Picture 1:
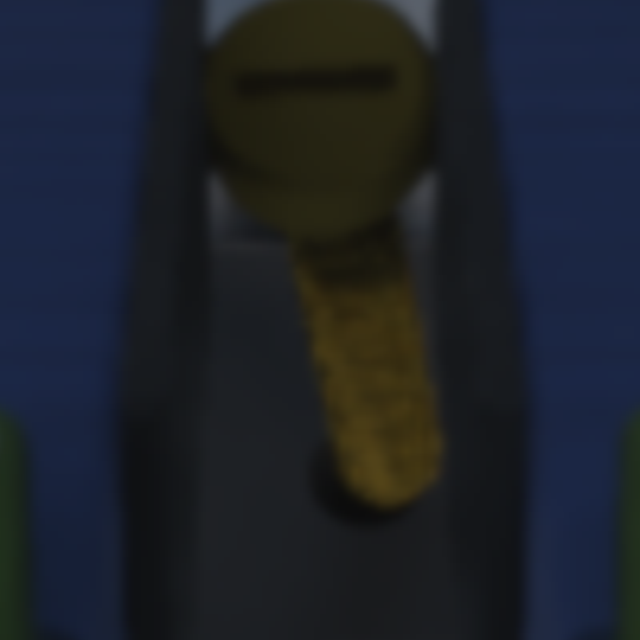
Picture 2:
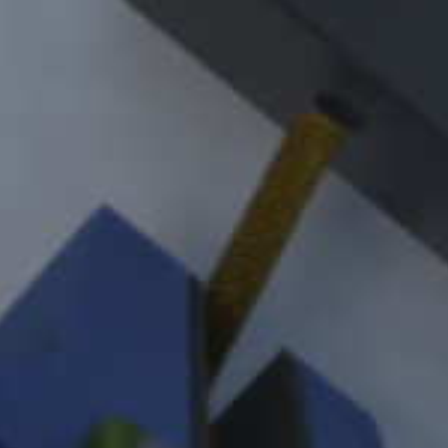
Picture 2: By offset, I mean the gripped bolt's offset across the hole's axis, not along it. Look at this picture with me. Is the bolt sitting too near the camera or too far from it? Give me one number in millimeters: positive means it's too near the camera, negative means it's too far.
+0.7 mm
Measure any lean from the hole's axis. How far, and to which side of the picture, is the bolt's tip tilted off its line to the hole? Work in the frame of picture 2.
6° to the left
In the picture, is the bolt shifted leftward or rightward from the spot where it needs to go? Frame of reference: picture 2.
It's shifted leftward.
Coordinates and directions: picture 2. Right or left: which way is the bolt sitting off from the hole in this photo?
left
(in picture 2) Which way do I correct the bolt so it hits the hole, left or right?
right
